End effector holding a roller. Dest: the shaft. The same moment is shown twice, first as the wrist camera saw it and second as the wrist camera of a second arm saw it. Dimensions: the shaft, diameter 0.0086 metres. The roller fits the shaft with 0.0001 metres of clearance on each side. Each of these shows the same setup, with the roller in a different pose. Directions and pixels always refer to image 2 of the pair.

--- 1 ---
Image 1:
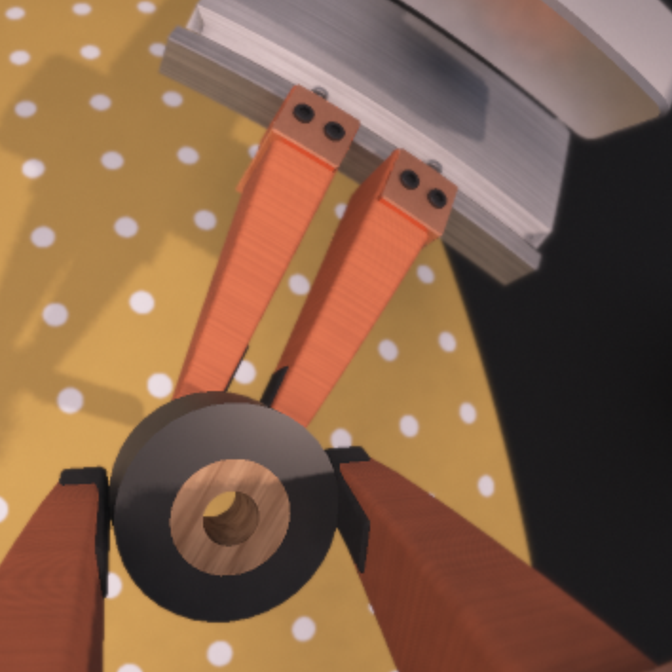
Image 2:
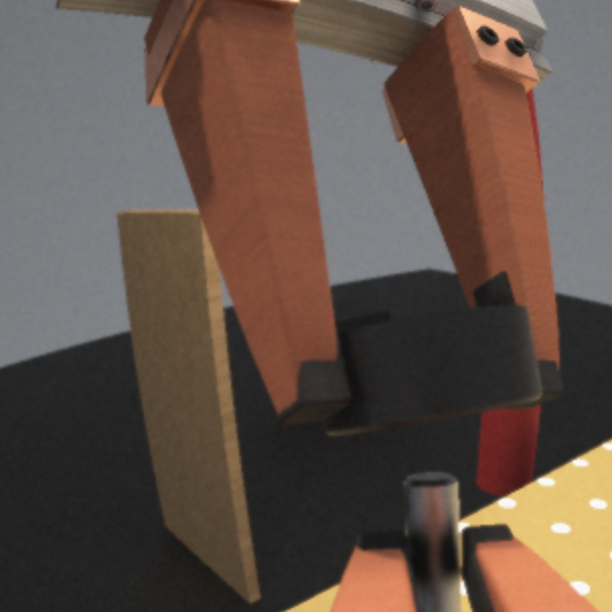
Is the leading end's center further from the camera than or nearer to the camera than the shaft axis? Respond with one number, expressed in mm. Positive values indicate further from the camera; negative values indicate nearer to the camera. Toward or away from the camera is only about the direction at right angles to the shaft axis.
4.0
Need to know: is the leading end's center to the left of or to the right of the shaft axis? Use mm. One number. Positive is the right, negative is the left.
1.1
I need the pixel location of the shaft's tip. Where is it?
(430, 476)
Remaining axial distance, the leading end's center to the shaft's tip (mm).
9.1 mm

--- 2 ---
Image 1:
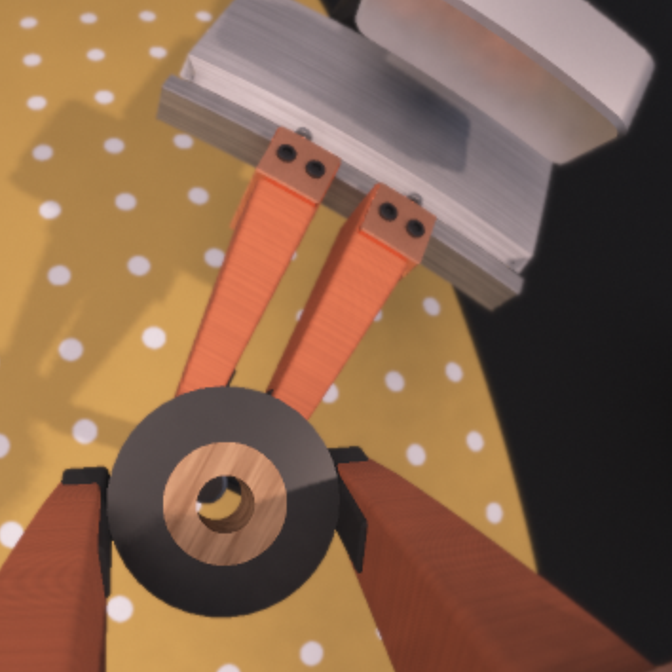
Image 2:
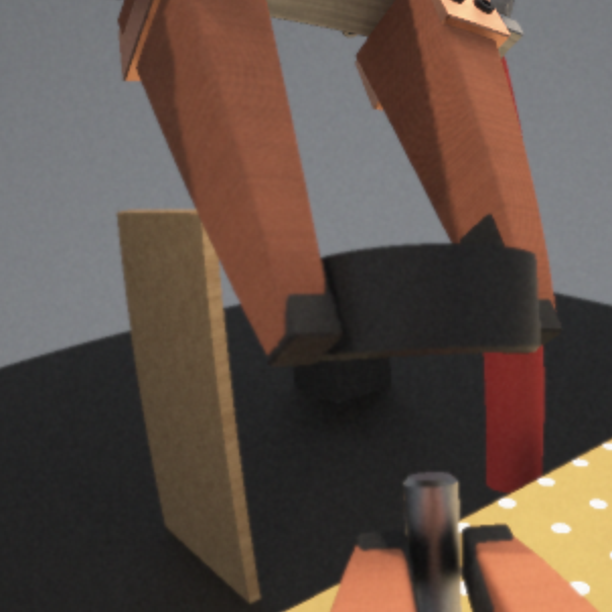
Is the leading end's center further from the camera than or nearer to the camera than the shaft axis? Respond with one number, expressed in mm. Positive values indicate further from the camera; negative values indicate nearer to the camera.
0.0
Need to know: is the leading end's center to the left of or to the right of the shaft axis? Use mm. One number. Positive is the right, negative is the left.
0.0
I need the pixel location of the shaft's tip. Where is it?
(430, 476)
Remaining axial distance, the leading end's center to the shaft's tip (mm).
18.9 mm

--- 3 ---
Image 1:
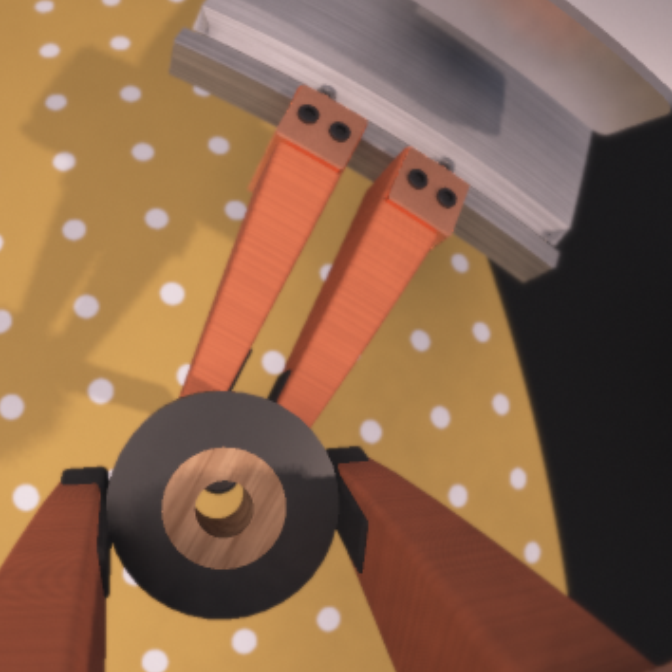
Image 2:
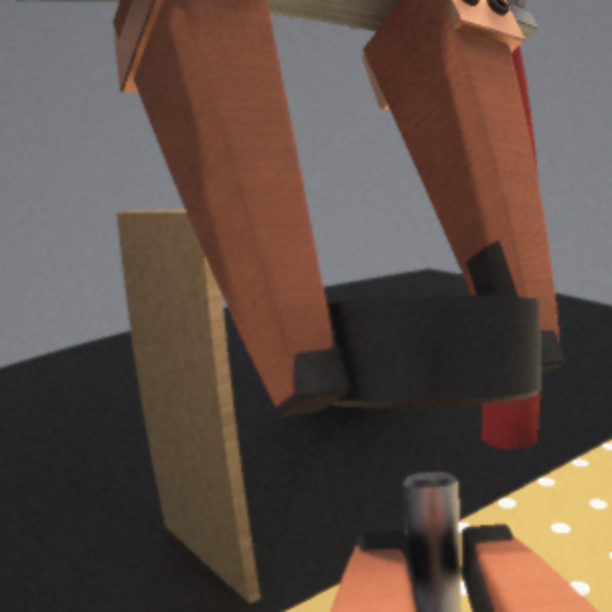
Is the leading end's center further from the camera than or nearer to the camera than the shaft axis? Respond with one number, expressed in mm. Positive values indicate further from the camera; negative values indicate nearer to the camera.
1.6
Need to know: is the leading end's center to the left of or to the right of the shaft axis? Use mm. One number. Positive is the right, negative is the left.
0.2
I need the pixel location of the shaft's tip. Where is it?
(430, 476)
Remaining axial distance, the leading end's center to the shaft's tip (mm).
12.7 mm
